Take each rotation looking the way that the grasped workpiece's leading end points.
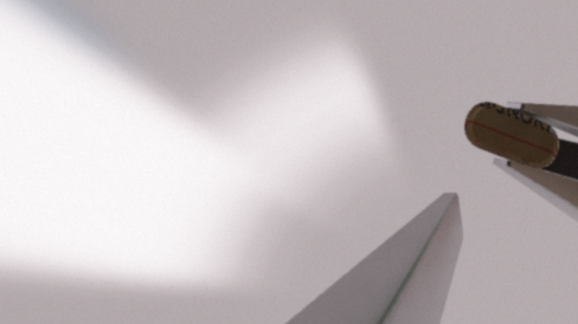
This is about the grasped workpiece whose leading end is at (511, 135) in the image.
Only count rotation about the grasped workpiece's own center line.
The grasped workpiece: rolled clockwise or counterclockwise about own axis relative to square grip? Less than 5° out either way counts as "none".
counterclockwise
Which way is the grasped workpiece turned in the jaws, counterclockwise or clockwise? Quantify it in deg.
6.8° counterclockwise
